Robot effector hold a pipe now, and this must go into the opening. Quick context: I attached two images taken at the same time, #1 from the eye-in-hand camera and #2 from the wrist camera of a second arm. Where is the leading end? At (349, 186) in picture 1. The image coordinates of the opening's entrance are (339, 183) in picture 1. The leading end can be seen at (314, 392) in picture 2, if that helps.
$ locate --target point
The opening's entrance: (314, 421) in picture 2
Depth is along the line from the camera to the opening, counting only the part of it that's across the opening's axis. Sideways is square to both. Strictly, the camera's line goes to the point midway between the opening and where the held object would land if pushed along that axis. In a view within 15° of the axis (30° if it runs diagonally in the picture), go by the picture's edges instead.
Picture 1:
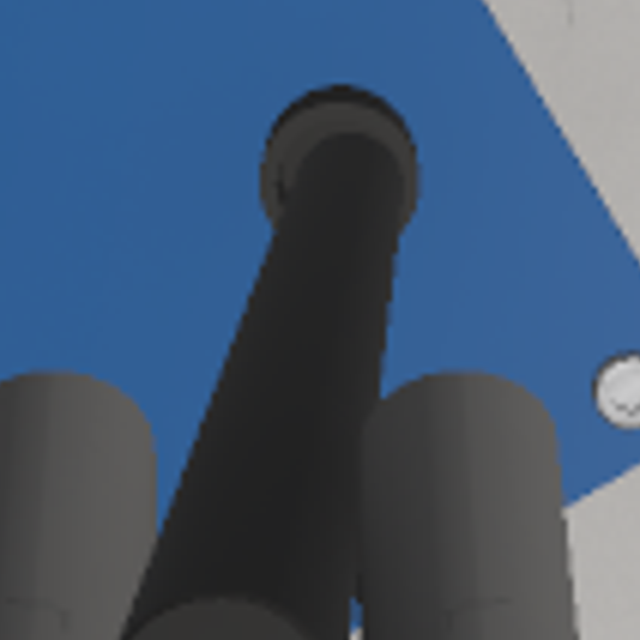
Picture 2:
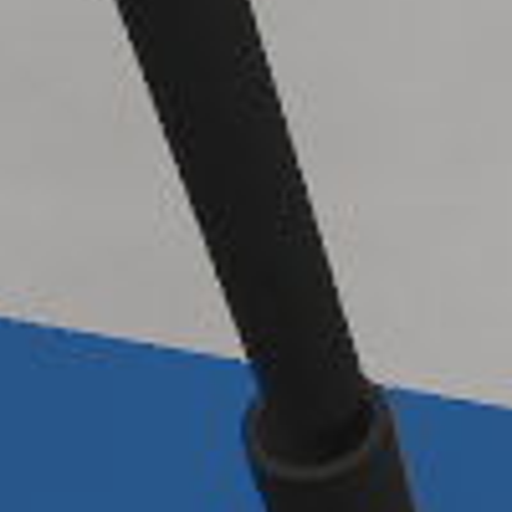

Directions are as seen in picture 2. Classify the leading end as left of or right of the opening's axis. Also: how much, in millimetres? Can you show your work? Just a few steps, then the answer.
Leading end at (314, 392), opening at (314, 421)
Gap along the axis ≈ 2.8 mm
Pushed straight in, it lands at (321, 416)
Its miss has a component of 8.4 px right
Scale that way ≈ 13.09 px/mm
Offset = 8.4 / 13.09 = 0.6 mm
=> Right, 0.6 mm
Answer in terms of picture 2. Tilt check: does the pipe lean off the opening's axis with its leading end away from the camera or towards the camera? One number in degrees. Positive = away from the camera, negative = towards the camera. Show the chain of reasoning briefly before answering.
If it were straight, the pipe would be seen about 43° from end-on
It's seen about 42° from end-on
Its tail end leans 43 - 42 = 1° towards the camera, so its leading end points away from the camera
=> 1
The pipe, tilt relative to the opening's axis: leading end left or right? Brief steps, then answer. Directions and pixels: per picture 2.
Leading end at (314, 392)
30 mm back along its center line: (217, 102)
If it were straight, that would be at (228, 95)
The difference has a component of 12.7 px left
At about 15.58 px/mm, that's 12.7 / 15.58 = 0.8 mm
Its tail end leans asin(0.8 / 30) = 2° that way, so its leading end points right
=> Right
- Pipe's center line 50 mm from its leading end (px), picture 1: (323, 294)
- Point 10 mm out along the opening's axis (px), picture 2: (289, 335)
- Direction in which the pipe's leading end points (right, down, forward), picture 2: [0.04, 0.63, 0.78]
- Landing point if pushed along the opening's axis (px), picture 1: (349, 182)
